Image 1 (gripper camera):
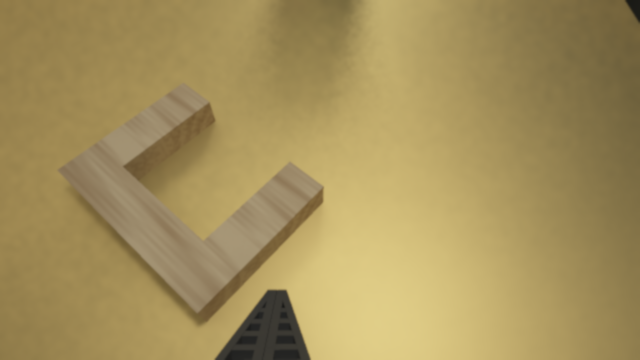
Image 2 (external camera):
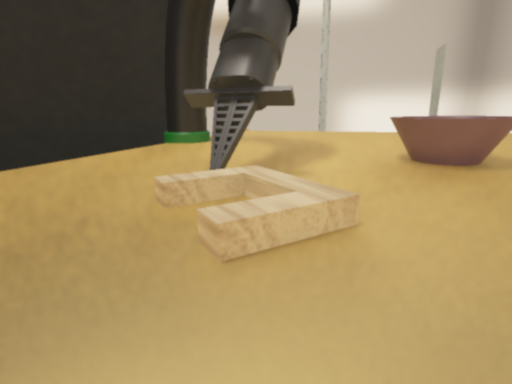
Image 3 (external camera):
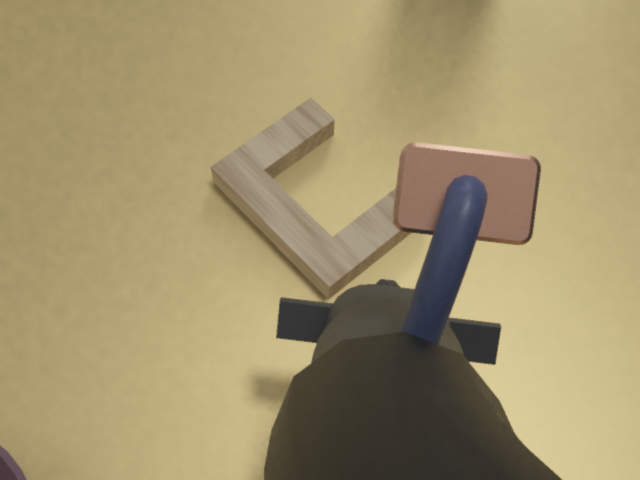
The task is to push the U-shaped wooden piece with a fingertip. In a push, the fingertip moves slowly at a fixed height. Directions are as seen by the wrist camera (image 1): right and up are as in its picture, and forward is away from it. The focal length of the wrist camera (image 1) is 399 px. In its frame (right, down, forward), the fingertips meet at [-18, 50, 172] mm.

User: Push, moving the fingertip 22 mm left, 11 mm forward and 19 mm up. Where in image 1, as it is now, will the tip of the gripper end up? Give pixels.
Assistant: [231, 248]

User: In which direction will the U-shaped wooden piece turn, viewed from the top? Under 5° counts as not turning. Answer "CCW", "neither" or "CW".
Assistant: neither
